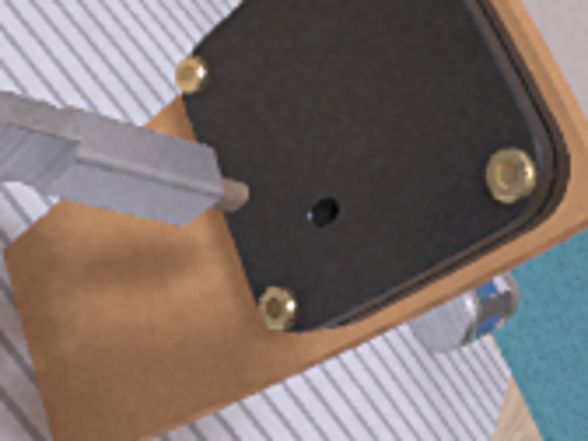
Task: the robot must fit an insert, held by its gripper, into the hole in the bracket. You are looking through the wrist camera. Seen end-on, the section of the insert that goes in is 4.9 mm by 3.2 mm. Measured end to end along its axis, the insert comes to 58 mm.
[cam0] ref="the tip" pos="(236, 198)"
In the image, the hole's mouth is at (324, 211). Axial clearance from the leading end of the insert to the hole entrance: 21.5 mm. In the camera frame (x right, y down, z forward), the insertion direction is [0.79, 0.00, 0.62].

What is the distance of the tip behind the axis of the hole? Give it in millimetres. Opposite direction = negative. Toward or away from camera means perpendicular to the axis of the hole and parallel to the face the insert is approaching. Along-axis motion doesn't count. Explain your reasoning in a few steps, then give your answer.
Tip at (236, 198), hole at (324, 211)
Gap along the axis ≈ 21.5 mm
Pushed straight in, it lands at (329, 202)
Its miss has a component of 5.2 px toward the viewer
Scale that way ≈ 5.22 px/mm
Offset = 5.2 / 5.22 = 1.0 mm
Answer: -1.0
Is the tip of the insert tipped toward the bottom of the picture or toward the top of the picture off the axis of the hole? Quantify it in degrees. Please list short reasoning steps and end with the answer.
Tip at (236, 198)
30 mm back along its center line: (45, 147)
If it were straight, that would be at (54, 190)
The difference has a component of 43.7 px toward the top of the picture
At about 8.89 px/mm, that's 43.7 / 8.89 = 4.9 mm
Its back end leans asin(4.9 / 30) = 9° that way, so its tip points toward the bottom of the picture
Answer: down, 9°
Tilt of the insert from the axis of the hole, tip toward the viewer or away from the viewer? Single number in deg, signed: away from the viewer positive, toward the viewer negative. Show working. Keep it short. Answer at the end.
If it were straight, the insert would be seen about 42° from end-on
It's seen about 48° from end-on
Its back end leans 48 - 42 = 6° away from the viewer, so its tip points toward the viewer
Answer: -6
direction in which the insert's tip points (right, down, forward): [0.83, 0.17, 0.54]
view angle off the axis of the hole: 36°
